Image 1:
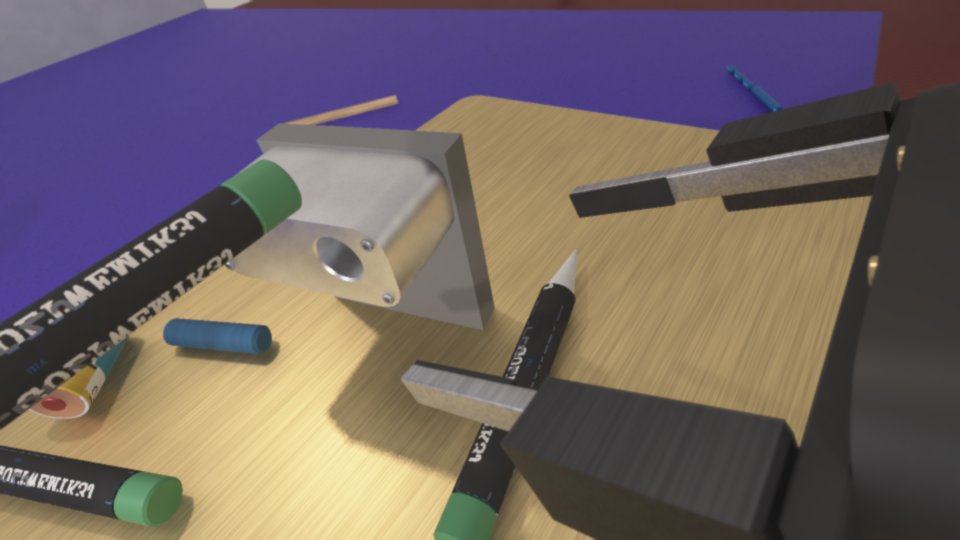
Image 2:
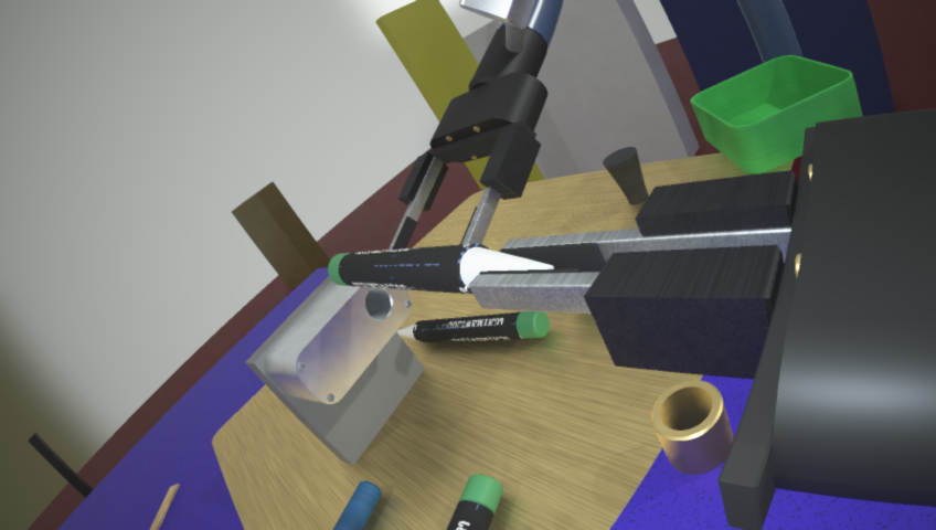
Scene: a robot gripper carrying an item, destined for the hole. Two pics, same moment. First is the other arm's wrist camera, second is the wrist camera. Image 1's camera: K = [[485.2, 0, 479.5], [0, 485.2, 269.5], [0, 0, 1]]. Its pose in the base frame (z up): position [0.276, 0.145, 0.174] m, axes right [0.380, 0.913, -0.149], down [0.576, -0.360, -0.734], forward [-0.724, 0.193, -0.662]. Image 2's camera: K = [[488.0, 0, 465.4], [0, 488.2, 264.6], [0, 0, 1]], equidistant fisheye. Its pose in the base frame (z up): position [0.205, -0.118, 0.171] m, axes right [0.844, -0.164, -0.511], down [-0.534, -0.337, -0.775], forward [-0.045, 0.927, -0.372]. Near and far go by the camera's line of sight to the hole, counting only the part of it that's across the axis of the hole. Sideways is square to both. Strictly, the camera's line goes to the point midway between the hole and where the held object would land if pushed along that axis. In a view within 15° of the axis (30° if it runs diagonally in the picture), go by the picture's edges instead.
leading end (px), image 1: (282, 183)
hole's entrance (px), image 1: (338, 259)
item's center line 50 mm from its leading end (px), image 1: (117, 296)
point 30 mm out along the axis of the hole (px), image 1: (279, 326)
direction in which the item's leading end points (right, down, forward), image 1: [0.55, -0.63, 0.56]
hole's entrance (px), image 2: (378, 303)
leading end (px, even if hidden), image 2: (342, 269)
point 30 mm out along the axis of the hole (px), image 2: (412, 298)
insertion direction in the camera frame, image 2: [-0.71, 0.14, 0.69]
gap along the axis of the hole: 1.6 mm
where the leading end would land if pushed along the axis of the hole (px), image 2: (340, 269)
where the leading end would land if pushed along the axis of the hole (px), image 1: (285, 180)

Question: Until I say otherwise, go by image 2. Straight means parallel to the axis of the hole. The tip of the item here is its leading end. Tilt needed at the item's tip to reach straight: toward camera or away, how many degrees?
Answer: Toward, 9.2°

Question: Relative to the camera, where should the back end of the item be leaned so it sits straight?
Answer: Away from the camera

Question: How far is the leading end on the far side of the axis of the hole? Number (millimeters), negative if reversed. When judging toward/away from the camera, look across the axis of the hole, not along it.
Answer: -21.0

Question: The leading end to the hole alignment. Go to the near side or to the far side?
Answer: far side
